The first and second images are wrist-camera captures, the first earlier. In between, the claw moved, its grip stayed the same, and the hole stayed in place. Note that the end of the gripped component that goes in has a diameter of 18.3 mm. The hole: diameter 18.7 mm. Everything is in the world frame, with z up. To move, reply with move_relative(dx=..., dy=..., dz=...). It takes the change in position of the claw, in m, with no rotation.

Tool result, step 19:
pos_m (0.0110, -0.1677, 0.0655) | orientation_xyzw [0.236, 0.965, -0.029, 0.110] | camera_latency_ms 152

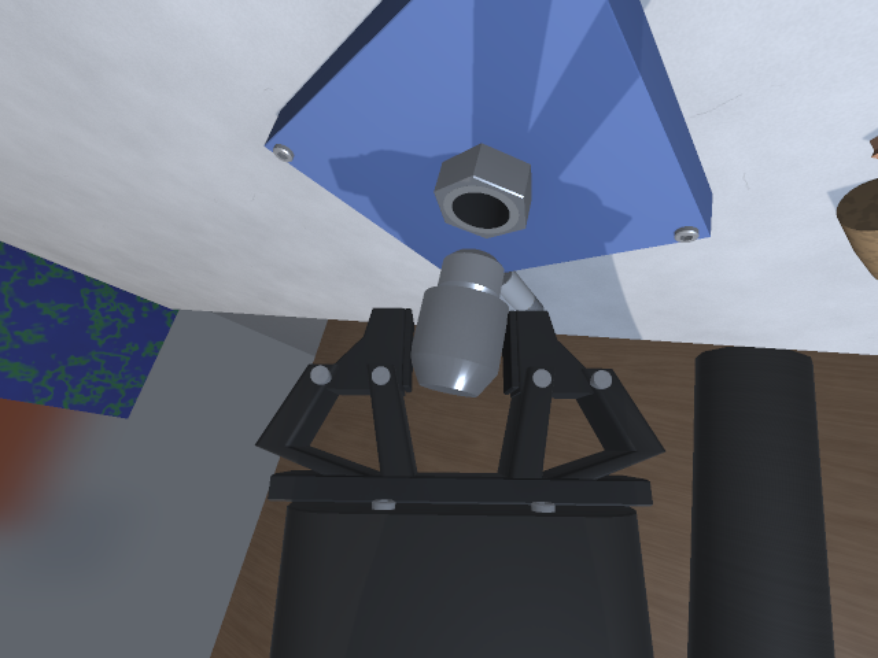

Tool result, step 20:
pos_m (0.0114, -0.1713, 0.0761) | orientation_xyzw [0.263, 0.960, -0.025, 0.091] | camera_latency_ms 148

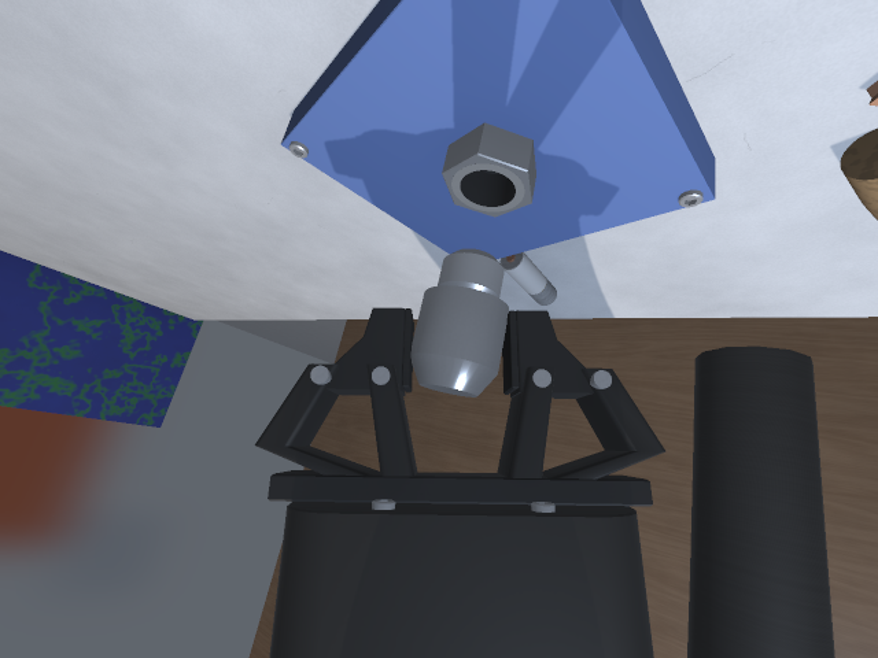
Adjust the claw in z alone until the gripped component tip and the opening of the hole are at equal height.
move_relative(dx=0.0000, dy=0.0000, dz=-0.0289)

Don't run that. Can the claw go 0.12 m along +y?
move_relative(dx=0.0000, dy=0.1200, dz=0.0000)

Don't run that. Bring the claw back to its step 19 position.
move_relative(dx=-0.0004, dy=0.0036, dz=-0.0106)
